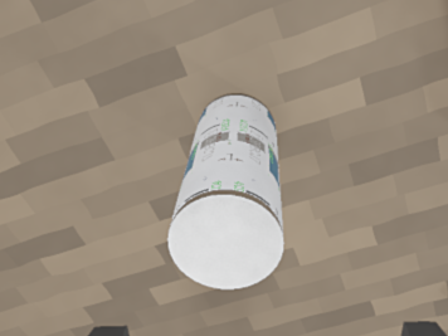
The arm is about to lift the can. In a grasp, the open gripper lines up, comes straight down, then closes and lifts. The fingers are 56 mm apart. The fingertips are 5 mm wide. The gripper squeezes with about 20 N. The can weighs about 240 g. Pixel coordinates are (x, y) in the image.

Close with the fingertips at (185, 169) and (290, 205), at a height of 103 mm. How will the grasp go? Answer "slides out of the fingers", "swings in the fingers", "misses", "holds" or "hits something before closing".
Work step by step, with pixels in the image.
Way in: clear.
The fingers overlap it by 31 mm from their tips.
Width at the pads: 51 mm
Once gripped, the pads press on it about 10° from head-on.
Weight: about 240 g
Center of mass: (232, 177), 14 mm horizontally from the middle of where it's gripped
The pads can hold that.
Answer: holds
